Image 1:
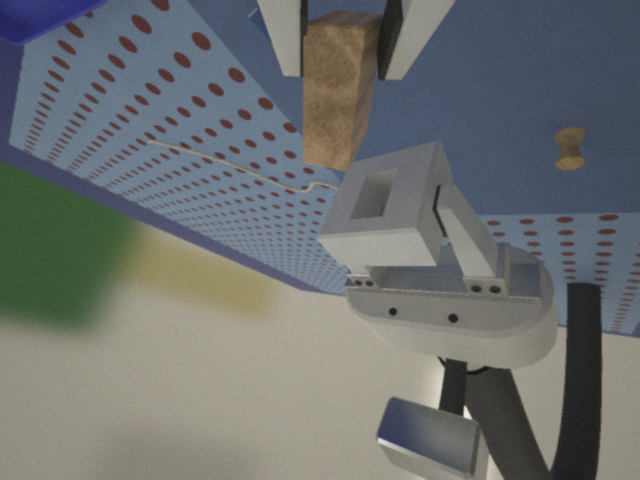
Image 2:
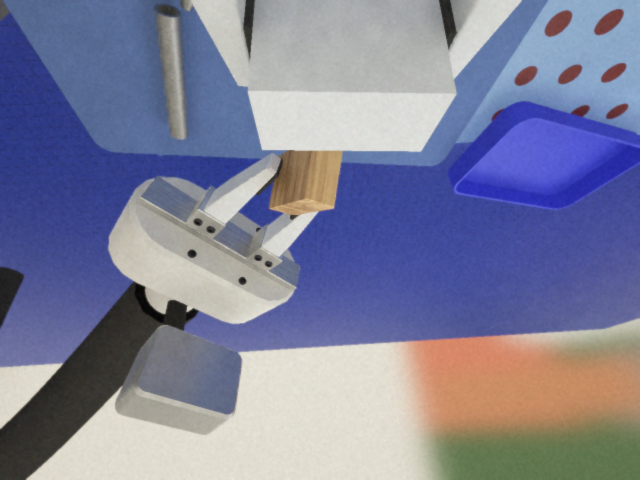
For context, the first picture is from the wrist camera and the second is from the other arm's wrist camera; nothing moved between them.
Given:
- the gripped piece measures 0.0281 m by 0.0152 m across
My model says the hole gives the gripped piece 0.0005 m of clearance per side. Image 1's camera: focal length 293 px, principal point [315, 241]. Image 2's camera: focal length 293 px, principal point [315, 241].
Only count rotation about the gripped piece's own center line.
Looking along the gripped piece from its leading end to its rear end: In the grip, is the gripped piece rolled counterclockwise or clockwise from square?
counterclockwise

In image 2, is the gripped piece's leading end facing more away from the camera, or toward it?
toward
